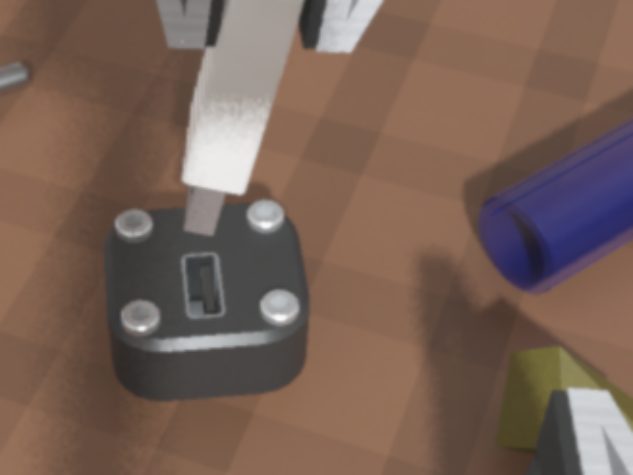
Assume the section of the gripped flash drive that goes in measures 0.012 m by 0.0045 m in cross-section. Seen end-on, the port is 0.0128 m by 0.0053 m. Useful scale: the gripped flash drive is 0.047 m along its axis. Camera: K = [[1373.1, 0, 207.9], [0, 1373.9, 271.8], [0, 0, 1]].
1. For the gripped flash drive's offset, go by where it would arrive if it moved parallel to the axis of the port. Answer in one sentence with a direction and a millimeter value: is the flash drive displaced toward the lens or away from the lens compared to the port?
It is displaced 2 mm toward the lens.
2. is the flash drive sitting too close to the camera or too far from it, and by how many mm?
too close to the camera, 2 mm
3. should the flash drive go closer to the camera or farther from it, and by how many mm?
farther from the camera, 2 mm
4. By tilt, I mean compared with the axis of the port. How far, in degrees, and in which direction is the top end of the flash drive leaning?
12° to the right
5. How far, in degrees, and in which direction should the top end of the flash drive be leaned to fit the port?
12° to the left
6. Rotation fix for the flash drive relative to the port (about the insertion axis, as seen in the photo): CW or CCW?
CCW
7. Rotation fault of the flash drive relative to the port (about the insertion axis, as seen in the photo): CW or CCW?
CW
